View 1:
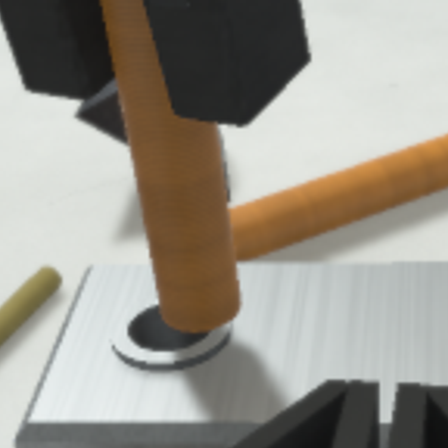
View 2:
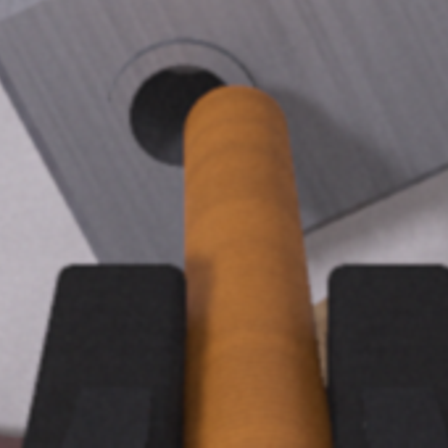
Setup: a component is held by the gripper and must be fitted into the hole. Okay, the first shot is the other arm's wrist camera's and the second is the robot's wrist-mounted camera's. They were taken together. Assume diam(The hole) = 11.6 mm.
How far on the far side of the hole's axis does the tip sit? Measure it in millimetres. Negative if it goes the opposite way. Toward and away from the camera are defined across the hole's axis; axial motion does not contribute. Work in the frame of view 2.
-0.2
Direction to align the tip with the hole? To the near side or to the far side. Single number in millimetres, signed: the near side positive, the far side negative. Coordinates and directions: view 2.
-0.2
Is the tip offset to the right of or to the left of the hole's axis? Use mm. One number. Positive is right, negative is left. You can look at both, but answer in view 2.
+5.5
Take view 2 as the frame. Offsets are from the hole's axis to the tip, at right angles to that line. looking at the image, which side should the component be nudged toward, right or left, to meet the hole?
left
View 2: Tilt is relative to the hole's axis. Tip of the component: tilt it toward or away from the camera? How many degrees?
Away, 2°
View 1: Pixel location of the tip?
(201, 306)
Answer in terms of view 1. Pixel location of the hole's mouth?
(170, 326)
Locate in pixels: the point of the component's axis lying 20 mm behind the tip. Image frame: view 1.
(179, 173)
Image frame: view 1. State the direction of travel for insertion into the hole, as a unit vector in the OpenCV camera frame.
[0.06, 0.80, 0.59]
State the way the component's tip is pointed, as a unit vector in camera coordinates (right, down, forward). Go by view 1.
[0.08, 0.78, 0.62]
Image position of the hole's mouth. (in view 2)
(183, 116)
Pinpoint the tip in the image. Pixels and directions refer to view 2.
(236, 133)
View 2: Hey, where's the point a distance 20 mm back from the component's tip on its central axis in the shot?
(244, 244)
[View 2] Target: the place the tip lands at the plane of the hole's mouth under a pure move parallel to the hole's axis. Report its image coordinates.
(235, 113)
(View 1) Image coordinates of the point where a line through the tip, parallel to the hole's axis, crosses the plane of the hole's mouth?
(205, 335)
